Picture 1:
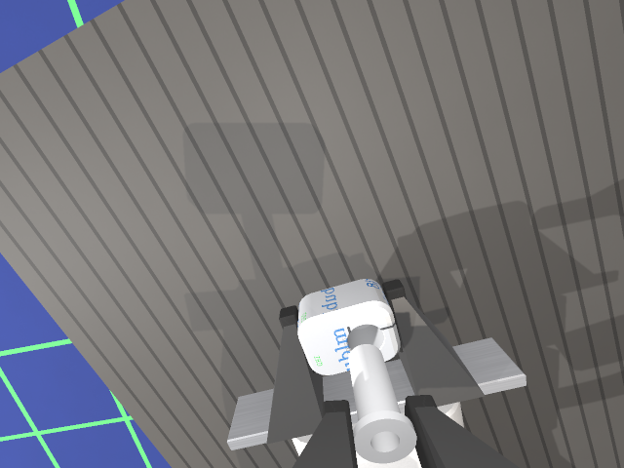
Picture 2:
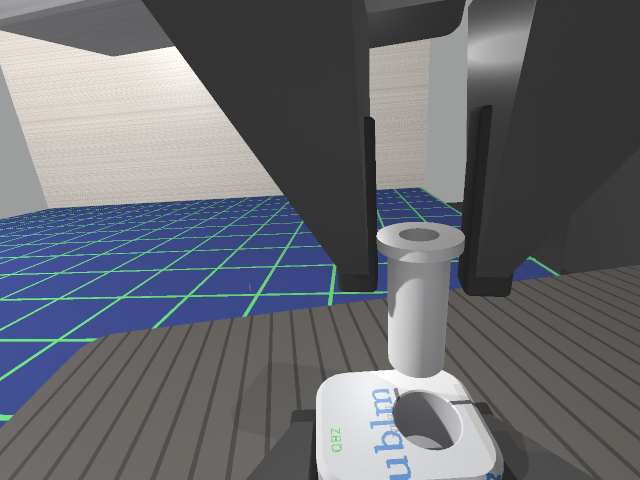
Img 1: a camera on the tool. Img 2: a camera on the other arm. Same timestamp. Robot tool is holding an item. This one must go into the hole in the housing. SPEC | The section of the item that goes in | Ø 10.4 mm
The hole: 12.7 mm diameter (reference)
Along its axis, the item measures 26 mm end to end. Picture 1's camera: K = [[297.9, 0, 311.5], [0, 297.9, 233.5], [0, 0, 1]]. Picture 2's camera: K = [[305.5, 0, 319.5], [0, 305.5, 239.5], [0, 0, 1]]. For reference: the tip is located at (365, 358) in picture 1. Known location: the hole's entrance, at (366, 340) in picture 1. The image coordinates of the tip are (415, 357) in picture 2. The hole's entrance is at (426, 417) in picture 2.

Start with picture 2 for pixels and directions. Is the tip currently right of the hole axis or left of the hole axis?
Left
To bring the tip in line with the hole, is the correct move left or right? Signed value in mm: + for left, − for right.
-2.8
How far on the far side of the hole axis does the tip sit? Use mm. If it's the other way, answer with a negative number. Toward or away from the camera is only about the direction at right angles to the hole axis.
2.9
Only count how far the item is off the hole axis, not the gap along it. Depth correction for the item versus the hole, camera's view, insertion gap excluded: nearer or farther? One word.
nearer
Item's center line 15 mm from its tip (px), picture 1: (375, 400)
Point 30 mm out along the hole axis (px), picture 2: (436, 283)
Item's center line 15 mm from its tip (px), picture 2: (417, 290)
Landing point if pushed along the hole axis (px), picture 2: (413, 401)
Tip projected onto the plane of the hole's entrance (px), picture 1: (358, 332)
